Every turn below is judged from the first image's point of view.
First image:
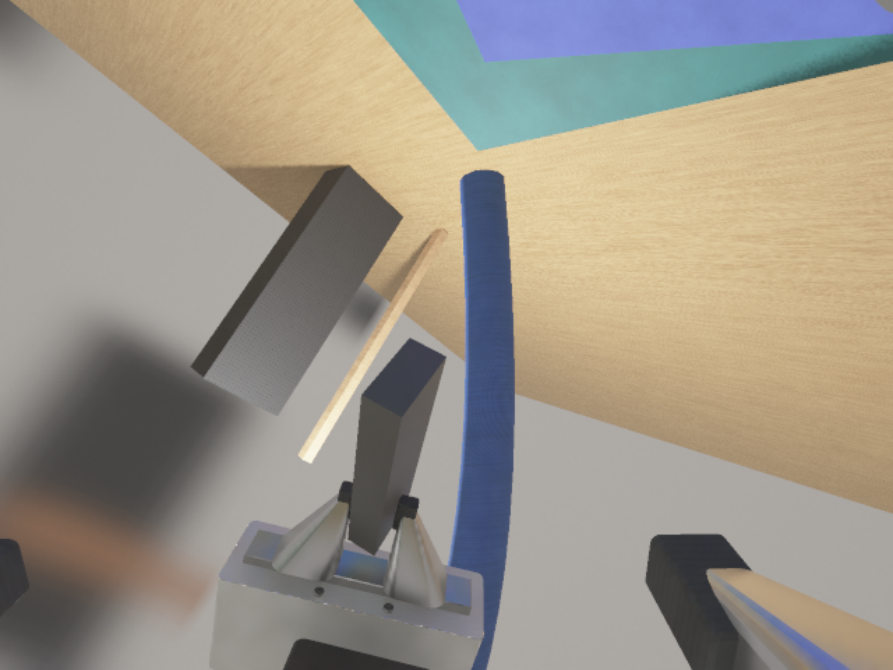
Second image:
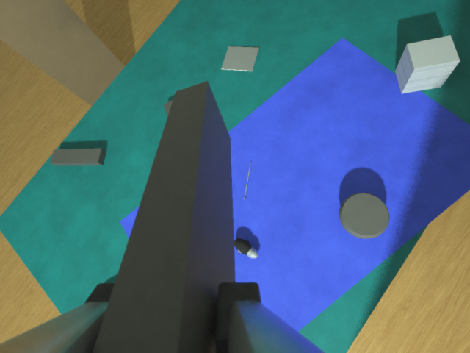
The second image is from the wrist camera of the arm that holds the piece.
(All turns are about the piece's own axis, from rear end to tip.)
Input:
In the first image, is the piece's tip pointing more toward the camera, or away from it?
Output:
Toward
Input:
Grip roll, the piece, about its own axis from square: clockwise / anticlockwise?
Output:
Clockwise
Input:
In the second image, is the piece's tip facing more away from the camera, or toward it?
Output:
Away
